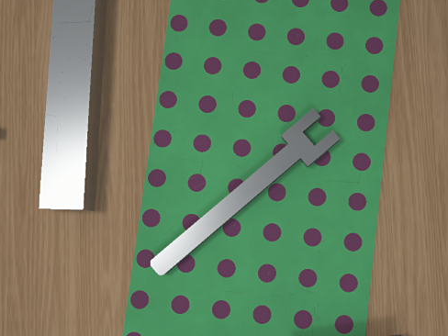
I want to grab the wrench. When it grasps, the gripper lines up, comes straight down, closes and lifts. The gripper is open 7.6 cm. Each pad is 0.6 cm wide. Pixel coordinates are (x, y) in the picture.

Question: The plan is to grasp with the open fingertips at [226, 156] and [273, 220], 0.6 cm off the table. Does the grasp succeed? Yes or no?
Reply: Yes
